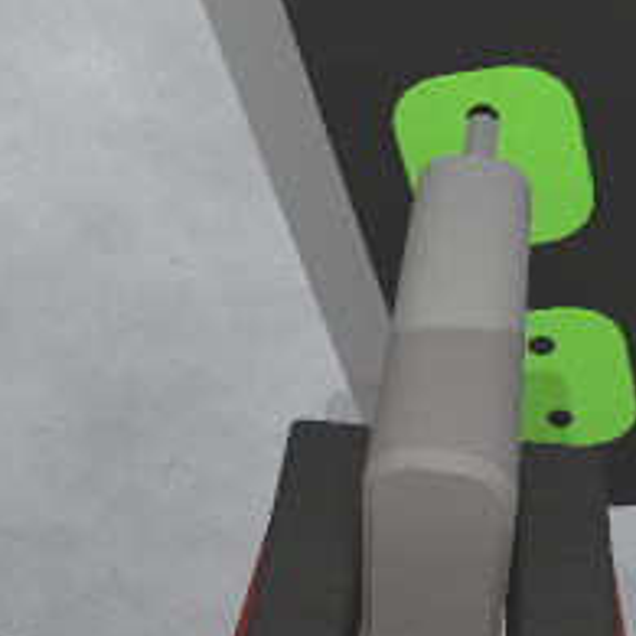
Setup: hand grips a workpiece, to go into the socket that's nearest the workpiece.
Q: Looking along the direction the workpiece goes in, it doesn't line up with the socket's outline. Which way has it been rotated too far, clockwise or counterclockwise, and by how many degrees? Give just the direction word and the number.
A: clockwise 15
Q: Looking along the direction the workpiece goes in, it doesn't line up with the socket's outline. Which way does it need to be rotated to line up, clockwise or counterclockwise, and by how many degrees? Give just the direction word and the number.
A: counterclockwise 15
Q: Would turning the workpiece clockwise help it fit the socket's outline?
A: No.
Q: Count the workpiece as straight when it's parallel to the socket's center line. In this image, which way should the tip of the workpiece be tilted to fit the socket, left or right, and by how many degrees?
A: Left, 3 degrees
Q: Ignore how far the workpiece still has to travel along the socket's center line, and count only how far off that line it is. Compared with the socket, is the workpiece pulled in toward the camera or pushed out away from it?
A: Pulled in
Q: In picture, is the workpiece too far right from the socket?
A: No
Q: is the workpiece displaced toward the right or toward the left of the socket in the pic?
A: toward the left
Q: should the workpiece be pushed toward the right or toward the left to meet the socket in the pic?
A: toward the right
